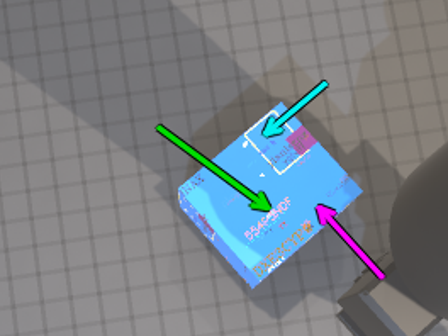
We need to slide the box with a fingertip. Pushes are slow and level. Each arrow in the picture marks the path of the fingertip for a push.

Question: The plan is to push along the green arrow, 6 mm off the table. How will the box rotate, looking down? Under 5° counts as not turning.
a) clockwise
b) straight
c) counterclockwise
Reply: b
